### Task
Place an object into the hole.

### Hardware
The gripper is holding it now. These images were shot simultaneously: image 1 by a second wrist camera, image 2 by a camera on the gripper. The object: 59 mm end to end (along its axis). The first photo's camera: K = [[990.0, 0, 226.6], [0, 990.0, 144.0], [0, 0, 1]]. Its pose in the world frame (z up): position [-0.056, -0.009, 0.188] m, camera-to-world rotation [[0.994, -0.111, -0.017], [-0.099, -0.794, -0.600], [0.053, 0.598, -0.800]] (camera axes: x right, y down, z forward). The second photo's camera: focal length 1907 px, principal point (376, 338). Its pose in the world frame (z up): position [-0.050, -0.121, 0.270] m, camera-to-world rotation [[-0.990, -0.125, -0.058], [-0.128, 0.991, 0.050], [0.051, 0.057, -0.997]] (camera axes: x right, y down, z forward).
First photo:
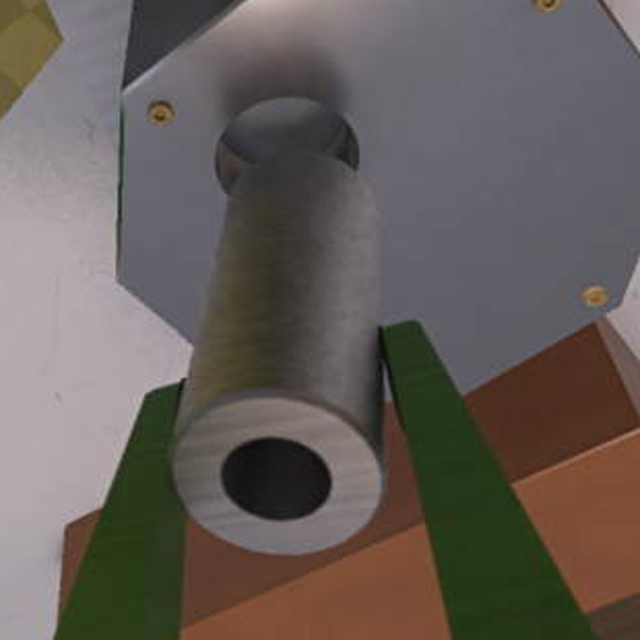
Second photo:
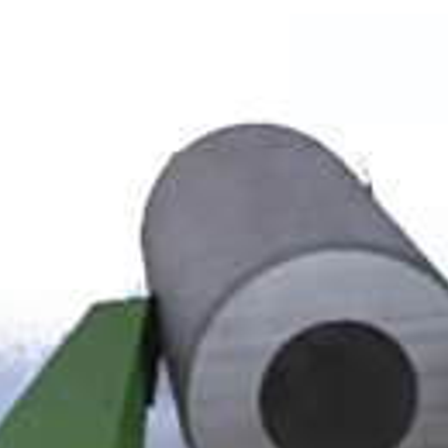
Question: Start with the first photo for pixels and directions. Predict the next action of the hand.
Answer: Swing the object's rear end 7° right and 7° away from the camera, pivoting on its tip. Shift the object 1.0 mm left and 0.6 mm away from the camera. Then push it straight in.
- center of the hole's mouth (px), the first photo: (287, 160)
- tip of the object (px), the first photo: (301, 218)
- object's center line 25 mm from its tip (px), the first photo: (292, 305)
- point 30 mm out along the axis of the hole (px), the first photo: (301, 263)
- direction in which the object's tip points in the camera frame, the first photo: [0.12, -0.44, 0.89]
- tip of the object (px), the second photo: (255, 236)
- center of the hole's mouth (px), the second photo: (265, 216)
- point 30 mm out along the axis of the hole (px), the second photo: (265, 240)
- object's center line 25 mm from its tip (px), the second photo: (284, 292)
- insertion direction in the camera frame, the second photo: [-0.06, -0.15, 0.99]
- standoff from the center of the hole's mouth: 18.9 mm
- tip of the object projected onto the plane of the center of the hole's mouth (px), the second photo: (256, 221)
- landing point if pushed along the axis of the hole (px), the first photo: (292, 157)
